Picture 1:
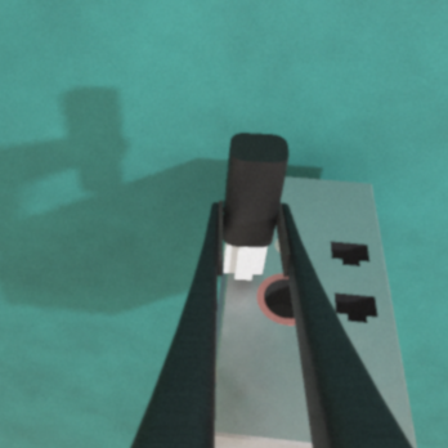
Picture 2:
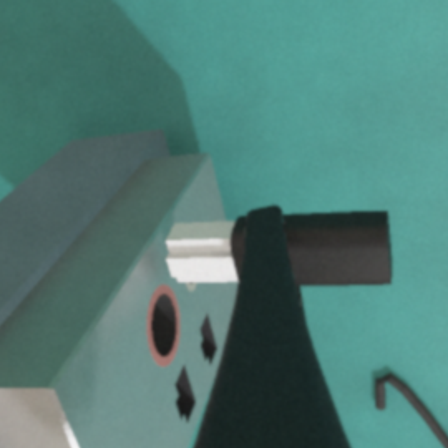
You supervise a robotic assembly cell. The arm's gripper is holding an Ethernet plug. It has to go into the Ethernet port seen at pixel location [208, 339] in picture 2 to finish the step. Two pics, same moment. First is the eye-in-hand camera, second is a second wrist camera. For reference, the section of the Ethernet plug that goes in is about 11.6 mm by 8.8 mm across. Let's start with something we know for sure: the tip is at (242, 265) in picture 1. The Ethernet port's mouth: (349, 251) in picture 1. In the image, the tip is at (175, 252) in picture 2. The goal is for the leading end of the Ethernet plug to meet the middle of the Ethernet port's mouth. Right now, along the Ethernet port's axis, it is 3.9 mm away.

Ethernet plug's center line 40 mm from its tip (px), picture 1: (256, 168)
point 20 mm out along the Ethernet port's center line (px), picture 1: (362, 209)
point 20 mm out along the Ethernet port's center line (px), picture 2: (281, 338)
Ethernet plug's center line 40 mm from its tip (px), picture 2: (354, 248)
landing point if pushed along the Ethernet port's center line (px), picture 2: (160, 253)
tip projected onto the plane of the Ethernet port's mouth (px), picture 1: (242, 272)

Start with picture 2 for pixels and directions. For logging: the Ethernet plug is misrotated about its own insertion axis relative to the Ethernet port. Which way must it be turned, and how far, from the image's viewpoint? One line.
clockwise 5 degrees

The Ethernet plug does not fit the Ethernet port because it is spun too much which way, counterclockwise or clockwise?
counterclockwise

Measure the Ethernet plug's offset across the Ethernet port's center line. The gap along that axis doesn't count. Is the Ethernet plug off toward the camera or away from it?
toward

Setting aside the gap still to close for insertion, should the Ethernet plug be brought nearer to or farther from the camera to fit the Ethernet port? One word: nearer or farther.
farther

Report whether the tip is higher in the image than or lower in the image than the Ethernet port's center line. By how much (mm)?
higher, 21.1 mm

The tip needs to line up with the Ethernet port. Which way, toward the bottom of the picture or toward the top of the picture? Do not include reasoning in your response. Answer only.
down

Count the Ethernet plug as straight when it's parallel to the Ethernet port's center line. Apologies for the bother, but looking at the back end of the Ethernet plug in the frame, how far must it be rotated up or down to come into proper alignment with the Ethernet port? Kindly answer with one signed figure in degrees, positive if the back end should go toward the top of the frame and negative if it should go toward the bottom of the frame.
+2°

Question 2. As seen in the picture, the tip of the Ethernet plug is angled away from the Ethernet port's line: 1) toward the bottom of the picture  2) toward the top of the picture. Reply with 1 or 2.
2

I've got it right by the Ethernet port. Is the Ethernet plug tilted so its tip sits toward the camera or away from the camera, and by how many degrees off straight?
Tip toward the camera, 2°

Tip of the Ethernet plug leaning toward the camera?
Yes

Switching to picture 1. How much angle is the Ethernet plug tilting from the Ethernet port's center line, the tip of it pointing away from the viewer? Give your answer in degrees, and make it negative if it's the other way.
-1

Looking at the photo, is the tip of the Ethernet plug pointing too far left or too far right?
It's pointing too far left.

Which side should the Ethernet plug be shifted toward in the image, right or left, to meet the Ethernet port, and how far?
Right, 32.1 mm

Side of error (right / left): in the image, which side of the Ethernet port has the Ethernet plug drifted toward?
Left
